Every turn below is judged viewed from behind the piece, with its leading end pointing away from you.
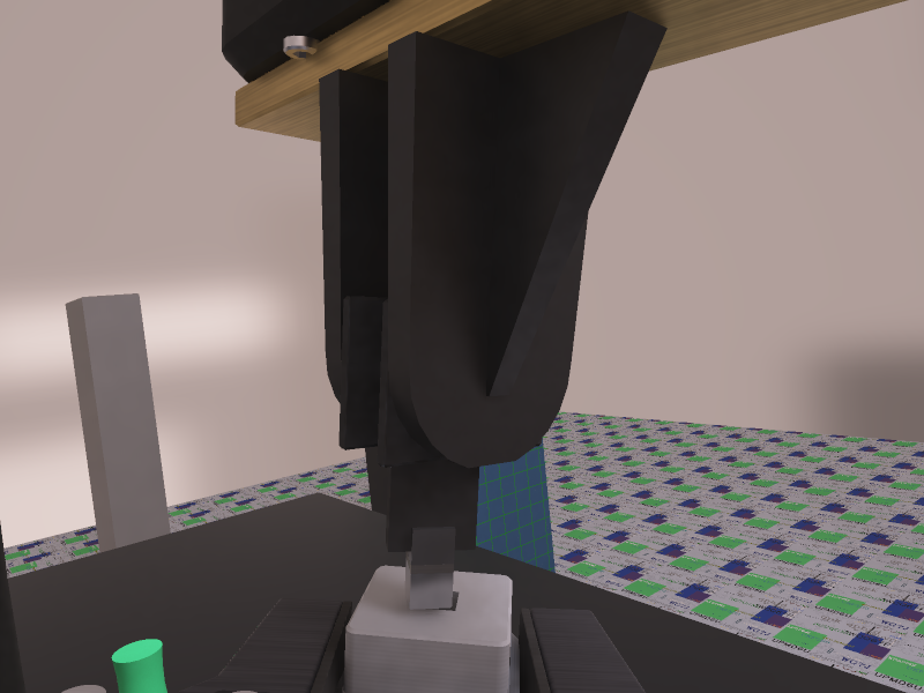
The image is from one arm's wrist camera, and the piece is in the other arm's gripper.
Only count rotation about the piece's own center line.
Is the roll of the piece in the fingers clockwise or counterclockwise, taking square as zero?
Clockwise
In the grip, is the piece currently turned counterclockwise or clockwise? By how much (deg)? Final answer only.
Clockwise, 26°
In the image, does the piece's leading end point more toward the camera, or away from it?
Away
